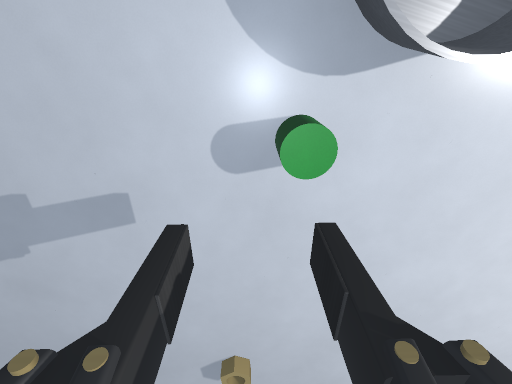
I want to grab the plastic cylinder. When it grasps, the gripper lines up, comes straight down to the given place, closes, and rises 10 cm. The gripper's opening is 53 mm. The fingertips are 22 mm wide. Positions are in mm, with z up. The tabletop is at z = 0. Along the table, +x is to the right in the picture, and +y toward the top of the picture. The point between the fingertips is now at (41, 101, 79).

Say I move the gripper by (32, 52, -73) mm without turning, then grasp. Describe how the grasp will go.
It slips out as the fingers close.
